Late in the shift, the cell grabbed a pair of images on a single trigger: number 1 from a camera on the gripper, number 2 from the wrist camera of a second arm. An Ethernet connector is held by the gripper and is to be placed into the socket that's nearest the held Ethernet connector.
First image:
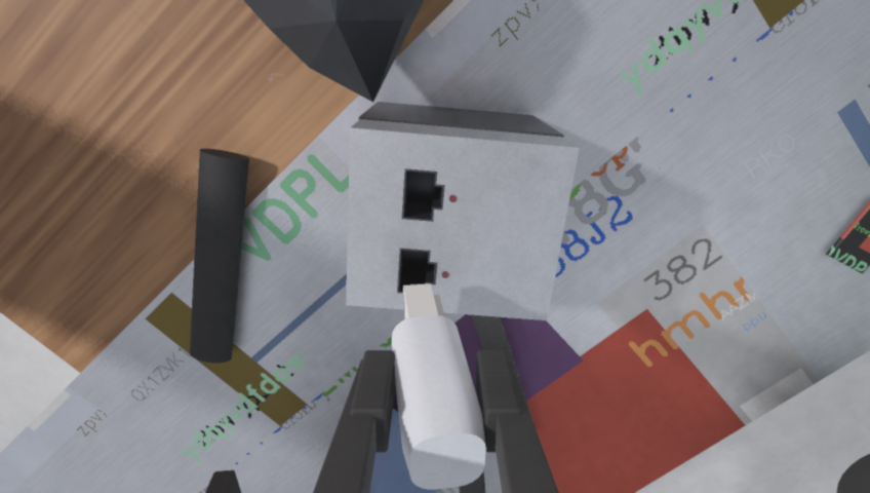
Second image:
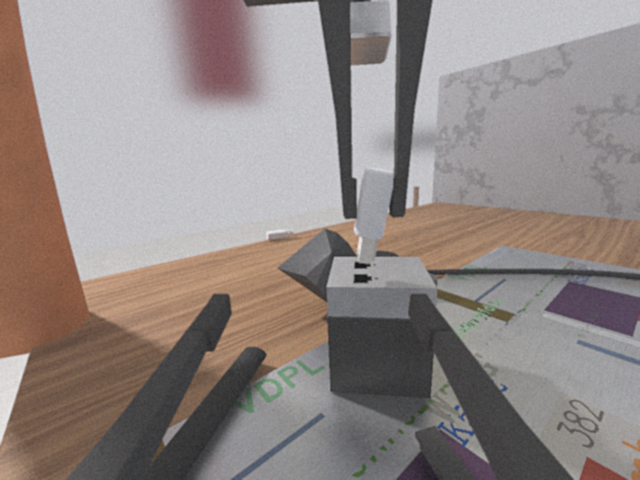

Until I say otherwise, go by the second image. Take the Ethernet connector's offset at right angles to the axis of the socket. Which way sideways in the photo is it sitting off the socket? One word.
right

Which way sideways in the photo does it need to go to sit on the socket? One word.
left

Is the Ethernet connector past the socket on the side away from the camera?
No

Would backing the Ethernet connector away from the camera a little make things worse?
No

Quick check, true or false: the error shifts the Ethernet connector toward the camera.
True

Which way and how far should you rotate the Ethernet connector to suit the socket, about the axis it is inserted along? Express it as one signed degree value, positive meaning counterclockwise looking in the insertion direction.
-5°

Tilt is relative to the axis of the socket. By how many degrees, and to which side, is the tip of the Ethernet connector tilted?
9° to the left

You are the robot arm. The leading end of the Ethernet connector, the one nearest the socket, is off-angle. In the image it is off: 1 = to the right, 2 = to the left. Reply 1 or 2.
2

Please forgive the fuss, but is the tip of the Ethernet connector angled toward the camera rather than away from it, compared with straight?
No
